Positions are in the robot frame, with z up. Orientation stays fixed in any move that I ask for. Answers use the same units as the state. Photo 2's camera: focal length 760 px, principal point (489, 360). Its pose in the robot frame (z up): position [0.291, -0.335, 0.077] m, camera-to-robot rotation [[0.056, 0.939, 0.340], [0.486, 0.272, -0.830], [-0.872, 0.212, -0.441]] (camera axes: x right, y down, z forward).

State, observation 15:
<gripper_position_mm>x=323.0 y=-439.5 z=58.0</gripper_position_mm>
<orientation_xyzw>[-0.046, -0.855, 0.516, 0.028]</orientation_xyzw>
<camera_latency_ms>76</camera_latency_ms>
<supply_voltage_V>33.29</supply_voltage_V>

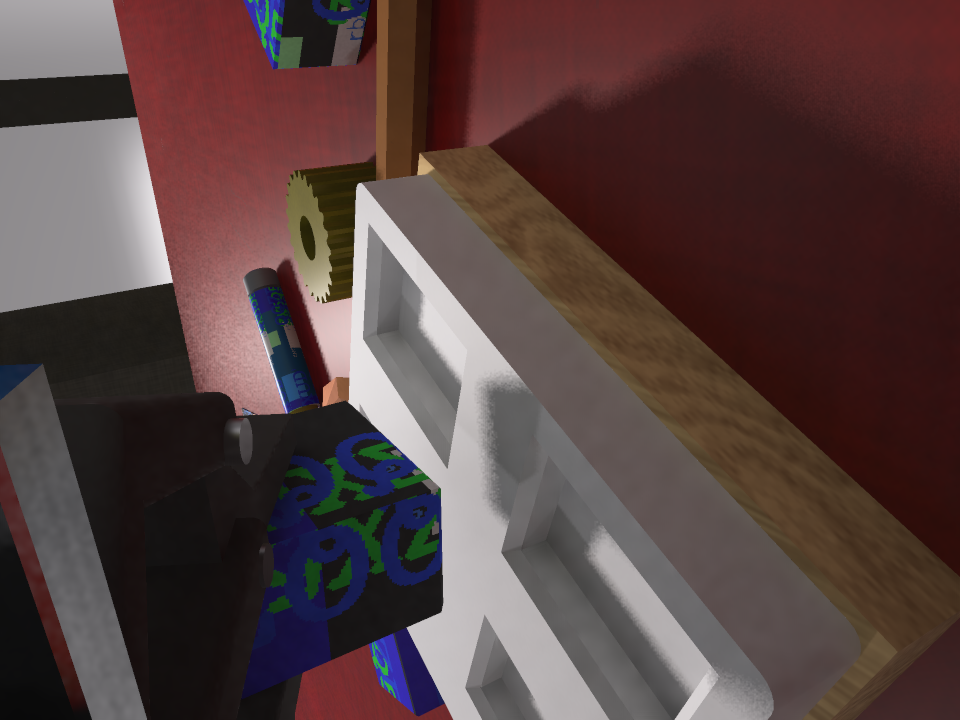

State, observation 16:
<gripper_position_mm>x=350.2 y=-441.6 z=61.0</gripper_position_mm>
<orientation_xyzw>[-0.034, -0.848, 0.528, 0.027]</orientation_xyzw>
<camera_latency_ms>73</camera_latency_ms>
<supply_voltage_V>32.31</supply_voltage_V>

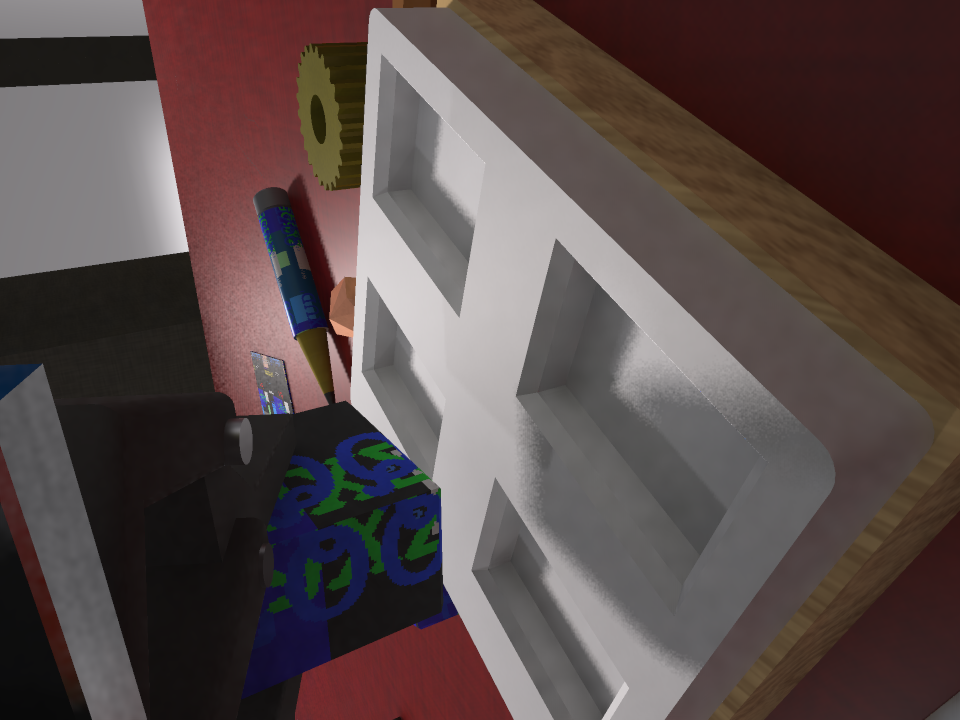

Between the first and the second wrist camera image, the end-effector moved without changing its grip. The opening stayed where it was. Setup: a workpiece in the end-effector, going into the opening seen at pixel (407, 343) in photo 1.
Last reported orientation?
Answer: [-0.034, -0.848, 0.528, 0.027]

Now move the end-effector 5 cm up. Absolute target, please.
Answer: x=350.2 y=-441.6 z=111.0

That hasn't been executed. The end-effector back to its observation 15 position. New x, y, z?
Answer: x=323.0 y=-439.5 z=58.0
